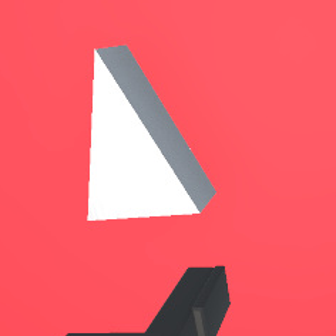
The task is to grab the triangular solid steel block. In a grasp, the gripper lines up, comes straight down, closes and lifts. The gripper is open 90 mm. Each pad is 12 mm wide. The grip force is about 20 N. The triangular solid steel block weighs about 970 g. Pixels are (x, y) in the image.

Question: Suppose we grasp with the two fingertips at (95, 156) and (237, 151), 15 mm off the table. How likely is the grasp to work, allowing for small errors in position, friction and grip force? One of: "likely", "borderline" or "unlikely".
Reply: borderline
